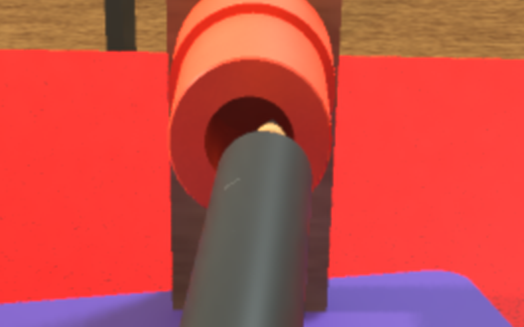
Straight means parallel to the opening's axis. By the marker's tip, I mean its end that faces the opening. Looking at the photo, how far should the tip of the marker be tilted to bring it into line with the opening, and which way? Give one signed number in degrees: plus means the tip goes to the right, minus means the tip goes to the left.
-3°
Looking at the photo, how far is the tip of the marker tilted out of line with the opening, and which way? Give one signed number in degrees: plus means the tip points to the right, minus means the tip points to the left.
3°
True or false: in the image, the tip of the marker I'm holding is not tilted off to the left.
True
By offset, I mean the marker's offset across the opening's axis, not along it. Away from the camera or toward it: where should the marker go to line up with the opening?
Away from it
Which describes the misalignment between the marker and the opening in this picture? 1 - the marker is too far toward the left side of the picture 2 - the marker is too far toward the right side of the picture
2
